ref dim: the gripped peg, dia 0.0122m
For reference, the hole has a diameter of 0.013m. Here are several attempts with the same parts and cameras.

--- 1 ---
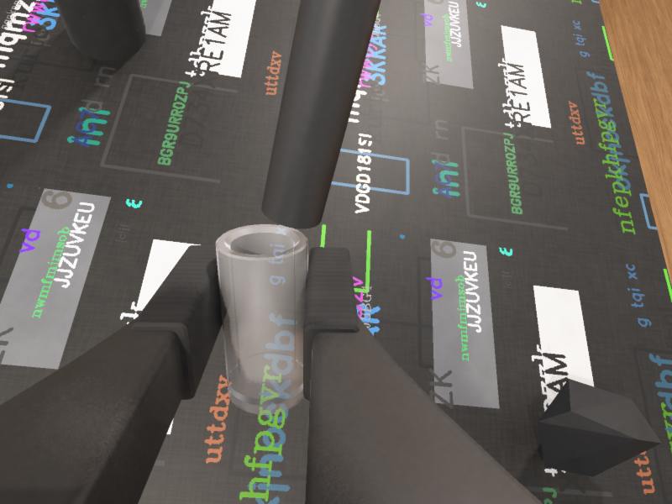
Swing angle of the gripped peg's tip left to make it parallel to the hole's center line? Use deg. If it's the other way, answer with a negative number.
-12
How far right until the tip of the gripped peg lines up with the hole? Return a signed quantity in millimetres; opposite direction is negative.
-6.0
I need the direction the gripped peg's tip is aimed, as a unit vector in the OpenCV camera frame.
[-0.24, 0.82, 0.51]

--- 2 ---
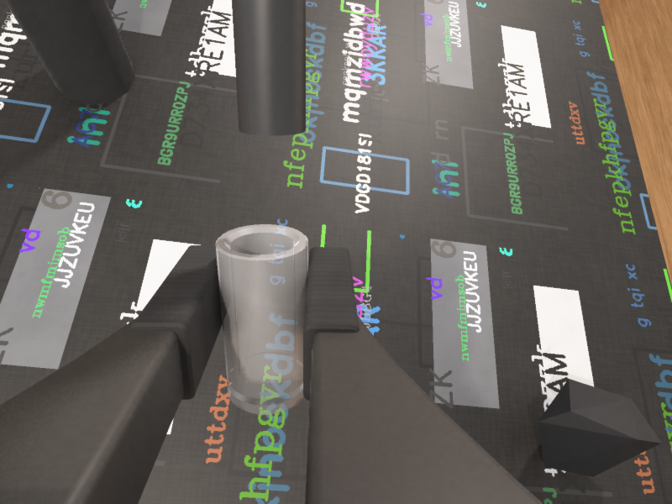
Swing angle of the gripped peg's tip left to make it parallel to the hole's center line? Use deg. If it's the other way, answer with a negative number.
0
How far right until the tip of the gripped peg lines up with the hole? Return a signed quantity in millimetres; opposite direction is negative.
-2.6
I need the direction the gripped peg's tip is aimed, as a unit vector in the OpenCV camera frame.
[-0.02, 0.92, 0.40]

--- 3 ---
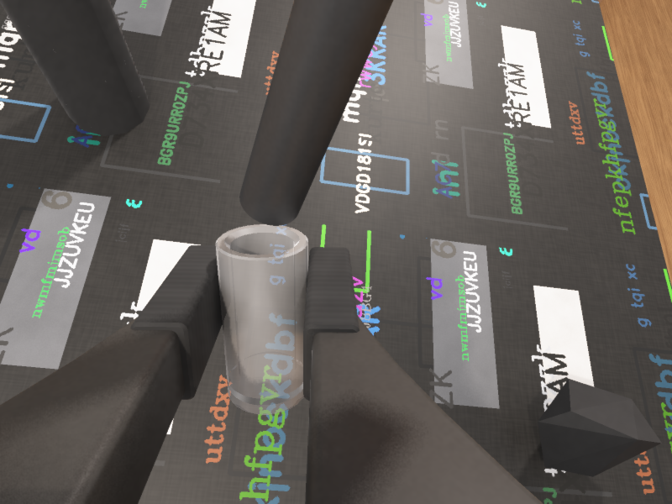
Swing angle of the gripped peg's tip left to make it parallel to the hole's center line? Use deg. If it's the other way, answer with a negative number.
-14
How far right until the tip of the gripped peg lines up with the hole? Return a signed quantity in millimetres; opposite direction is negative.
-1.8
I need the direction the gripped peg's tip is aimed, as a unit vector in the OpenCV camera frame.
[-0.34, 0.57, 0.75]

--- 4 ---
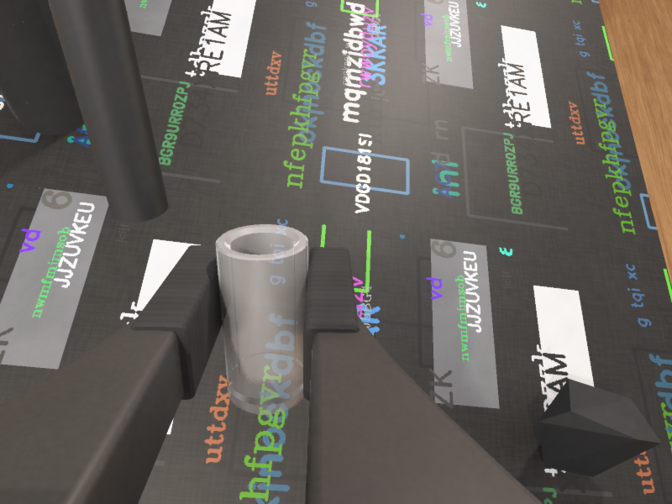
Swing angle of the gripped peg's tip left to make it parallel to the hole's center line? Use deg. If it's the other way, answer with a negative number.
4
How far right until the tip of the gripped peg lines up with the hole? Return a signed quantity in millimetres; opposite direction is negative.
24.3
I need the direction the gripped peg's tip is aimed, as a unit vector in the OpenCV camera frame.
[0.00, 0.83, 0.56]

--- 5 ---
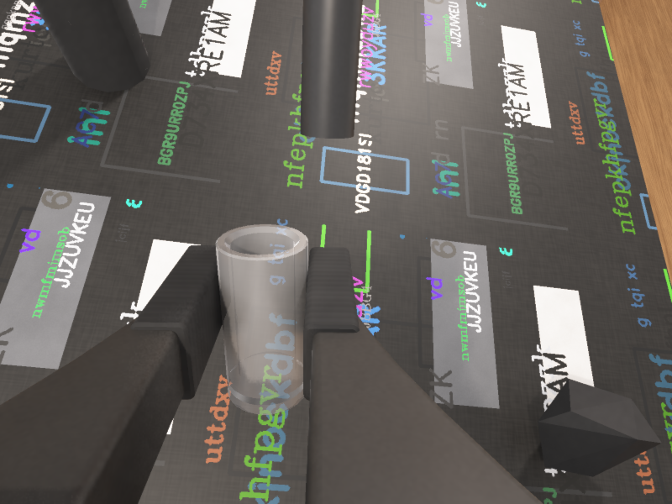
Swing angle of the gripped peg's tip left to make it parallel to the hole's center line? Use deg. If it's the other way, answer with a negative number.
-2
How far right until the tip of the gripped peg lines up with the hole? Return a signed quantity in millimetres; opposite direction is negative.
-13.9
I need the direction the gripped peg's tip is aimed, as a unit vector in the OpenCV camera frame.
[-0.05, 0.92, 0.38]

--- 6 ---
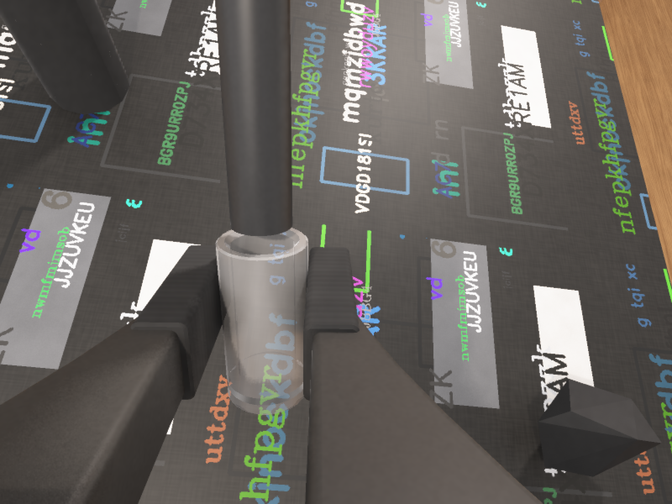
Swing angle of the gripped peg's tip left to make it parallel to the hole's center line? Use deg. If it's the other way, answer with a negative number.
0
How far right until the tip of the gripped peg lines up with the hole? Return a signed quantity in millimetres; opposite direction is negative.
0.0
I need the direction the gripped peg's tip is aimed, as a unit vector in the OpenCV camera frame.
[-0.02, 0.92, 0.40]

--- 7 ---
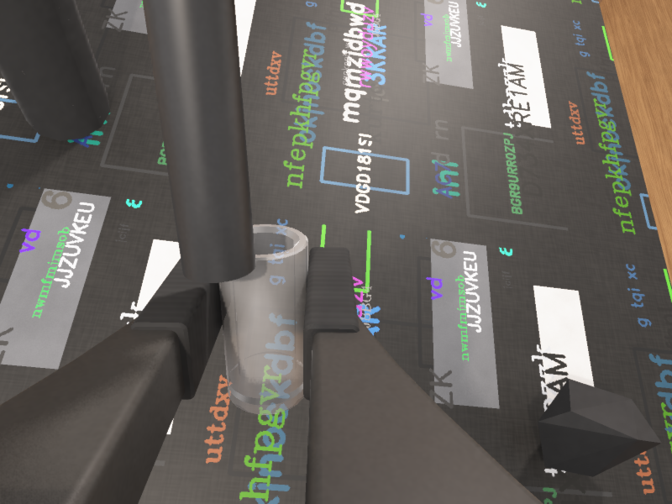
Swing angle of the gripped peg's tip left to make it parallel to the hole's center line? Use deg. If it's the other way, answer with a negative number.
2
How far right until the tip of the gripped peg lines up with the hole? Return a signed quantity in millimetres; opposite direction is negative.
8.0
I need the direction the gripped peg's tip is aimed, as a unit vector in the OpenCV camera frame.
[0.01, 0.92, 0.38]

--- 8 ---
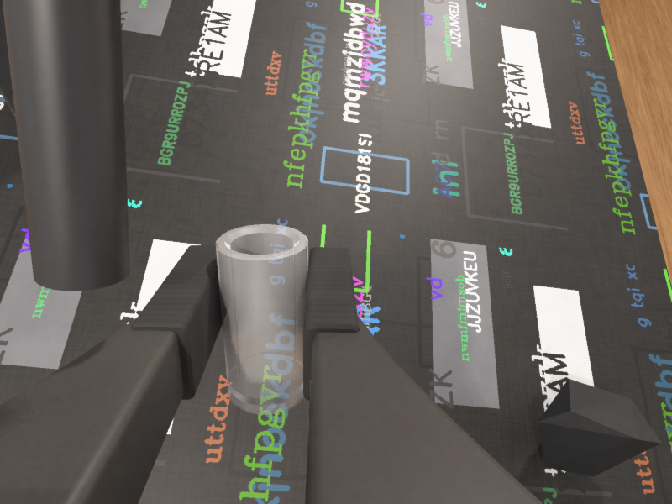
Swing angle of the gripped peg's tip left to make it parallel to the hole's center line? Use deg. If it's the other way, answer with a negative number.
-6
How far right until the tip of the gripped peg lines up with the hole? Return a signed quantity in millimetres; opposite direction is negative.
29.1
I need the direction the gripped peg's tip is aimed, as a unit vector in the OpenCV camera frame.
[-0.11, 0.94, 0.33]
